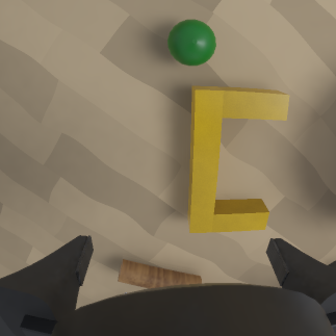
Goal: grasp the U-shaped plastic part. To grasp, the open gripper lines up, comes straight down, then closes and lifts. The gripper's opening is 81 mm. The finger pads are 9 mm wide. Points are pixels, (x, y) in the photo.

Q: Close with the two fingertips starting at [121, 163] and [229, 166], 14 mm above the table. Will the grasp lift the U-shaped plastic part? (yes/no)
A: yes
